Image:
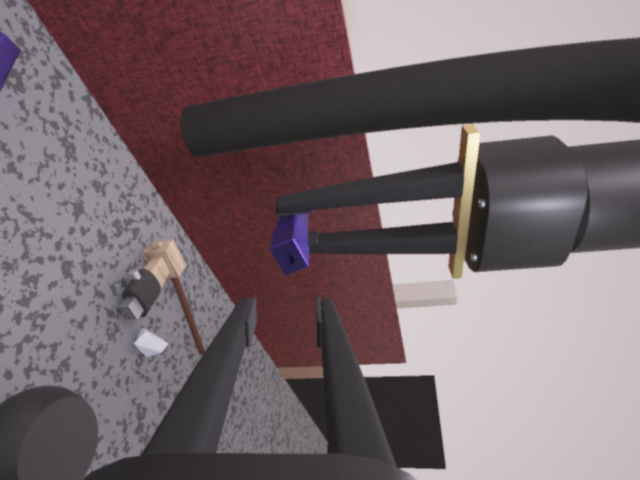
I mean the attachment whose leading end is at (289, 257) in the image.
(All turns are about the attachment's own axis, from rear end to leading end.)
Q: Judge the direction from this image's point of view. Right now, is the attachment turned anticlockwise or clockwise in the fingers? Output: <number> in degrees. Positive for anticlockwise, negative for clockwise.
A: +18
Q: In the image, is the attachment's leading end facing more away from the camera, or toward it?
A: toward
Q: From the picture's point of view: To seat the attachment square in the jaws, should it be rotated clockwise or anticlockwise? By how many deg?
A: 18 deg clockwise
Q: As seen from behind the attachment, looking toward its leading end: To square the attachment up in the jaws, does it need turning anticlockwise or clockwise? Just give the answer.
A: anticlockwise
